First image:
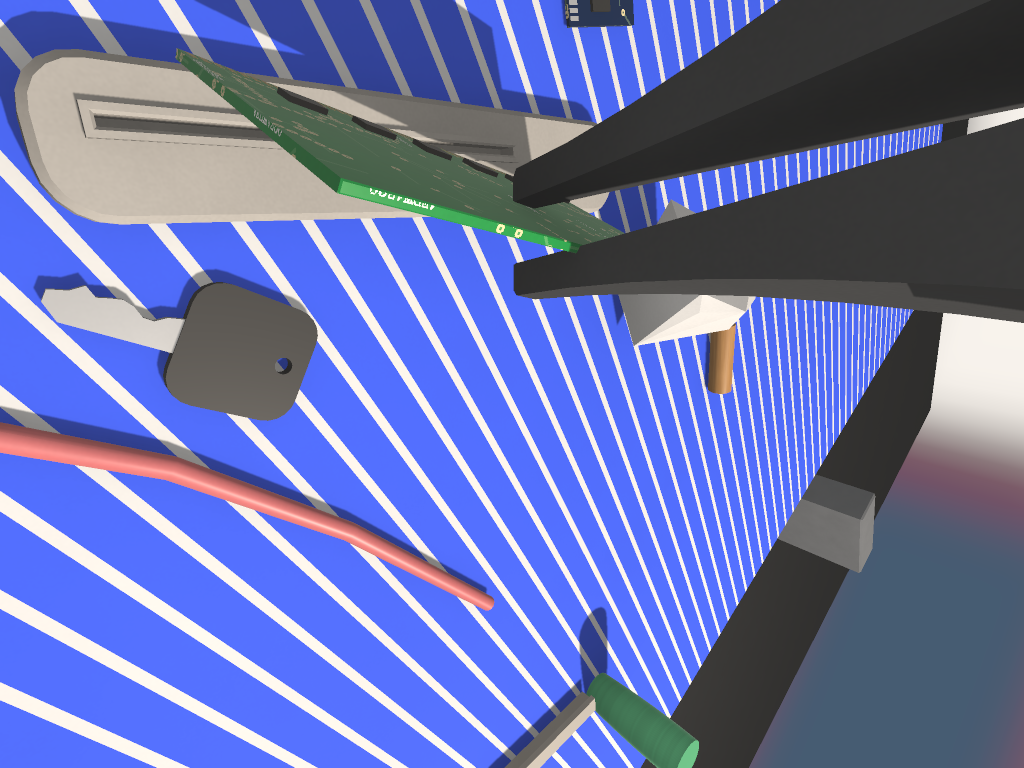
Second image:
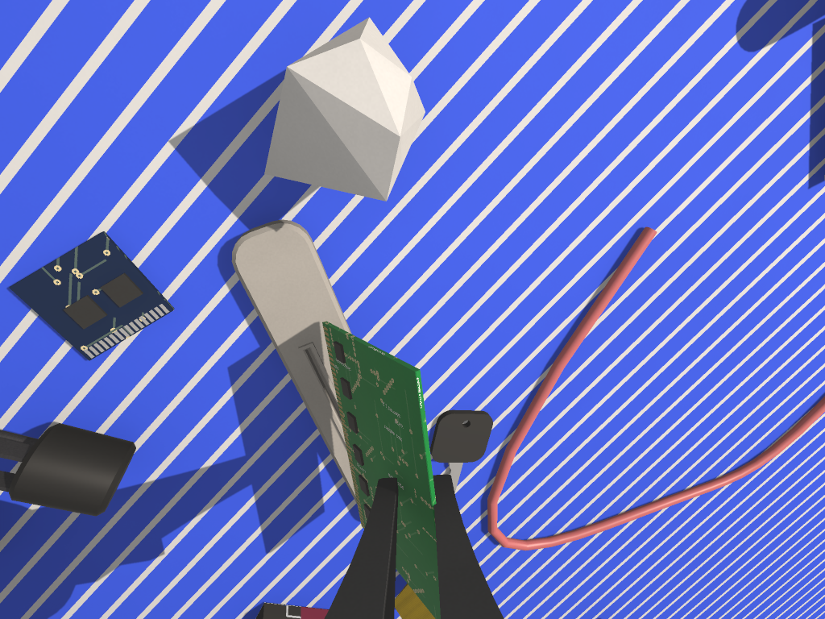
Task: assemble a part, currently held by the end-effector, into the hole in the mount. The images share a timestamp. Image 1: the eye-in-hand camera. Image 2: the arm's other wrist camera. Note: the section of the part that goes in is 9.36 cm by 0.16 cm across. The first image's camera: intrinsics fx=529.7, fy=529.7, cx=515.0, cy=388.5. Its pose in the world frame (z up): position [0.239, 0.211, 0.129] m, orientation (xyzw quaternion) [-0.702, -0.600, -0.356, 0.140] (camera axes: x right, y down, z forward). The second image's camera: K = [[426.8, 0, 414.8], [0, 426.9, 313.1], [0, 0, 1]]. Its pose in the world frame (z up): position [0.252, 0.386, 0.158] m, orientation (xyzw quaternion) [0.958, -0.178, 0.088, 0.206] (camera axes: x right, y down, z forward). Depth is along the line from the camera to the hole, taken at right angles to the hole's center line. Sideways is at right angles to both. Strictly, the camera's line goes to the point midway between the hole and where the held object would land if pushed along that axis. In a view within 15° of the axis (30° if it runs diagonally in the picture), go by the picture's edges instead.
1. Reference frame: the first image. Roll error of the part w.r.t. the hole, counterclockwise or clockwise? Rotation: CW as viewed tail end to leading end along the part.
Clockwise

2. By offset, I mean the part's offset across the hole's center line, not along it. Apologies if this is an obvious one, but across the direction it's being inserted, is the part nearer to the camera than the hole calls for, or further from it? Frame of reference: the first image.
further

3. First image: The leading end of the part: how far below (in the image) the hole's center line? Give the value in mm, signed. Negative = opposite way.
3

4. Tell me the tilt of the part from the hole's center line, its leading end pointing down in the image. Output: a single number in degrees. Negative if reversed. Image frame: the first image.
-22

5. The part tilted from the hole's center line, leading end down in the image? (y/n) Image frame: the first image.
No
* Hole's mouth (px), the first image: [357, 139]
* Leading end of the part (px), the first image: [411, 141]
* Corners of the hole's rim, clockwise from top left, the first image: [107, 113], [509, 147], [509, 155], [111, 127]
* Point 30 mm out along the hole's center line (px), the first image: [432, 122]
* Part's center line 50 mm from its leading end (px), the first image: [558, 231]
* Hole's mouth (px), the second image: [352, 441]
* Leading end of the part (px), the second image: [345, 431]
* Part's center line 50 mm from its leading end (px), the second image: [417, 500]
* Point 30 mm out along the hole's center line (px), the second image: [361, 495]
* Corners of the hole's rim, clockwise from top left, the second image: [306, 355], [312, 353], [388, 511], [384, 513]
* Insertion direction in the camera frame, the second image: [-0.24, -0.36, 0.90]
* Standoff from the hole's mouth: 6 mm
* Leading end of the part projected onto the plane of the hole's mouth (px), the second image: [343, 423]
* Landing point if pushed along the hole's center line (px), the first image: [398, 143]

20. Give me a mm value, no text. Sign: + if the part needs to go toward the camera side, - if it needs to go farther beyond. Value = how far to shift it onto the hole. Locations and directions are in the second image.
-10

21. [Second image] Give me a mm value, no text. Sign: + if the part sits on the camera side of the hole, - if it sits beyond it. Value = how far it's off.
10
